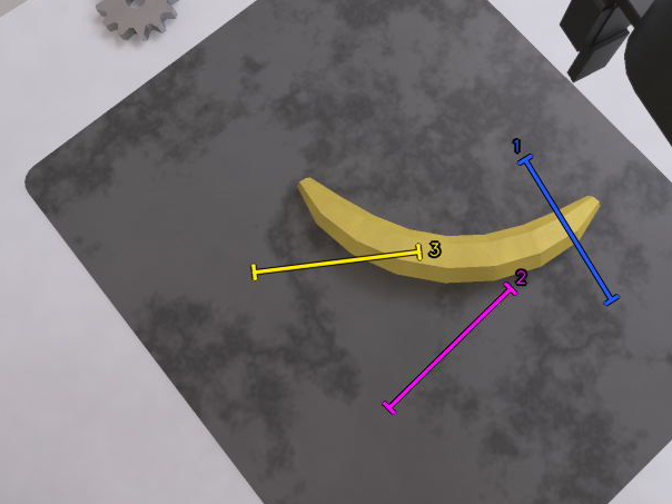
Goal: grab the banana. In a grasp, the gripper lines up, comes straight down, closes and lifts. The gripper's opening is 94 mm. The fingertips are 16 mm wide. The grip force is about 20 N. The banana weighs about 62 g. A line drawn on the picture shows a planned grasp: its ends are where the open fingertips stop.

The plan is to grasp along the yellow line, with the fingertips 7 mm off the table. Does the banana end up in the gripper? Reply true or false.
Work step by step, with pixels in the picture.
Open fingertips: (254, 272) and (419, 251)
Way in: a finger hits the banana at (424, 251).
Answer: false
